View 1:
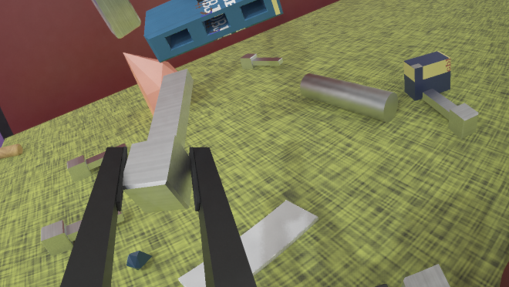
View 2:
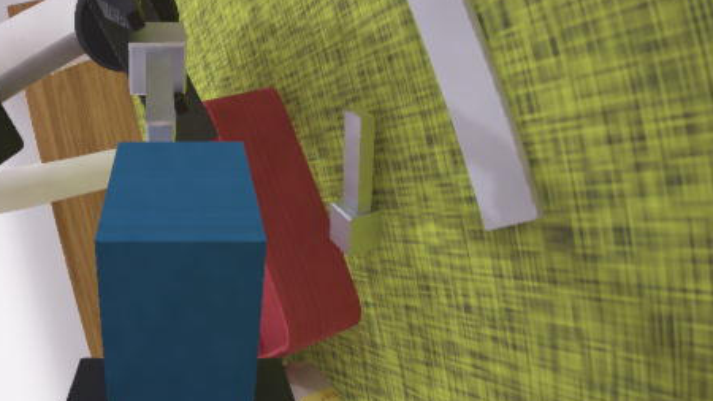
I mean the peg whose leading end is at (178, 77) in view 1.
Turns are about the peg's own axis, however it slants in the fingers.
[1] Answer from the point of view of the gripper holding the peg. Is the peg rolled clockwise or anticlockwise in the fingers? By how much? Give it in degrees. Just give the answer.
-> Anticlockwise, 27°
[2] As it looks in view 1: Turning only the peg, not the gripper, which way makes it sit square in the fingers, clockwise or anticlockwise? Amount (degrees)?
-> Clockwise, 27°
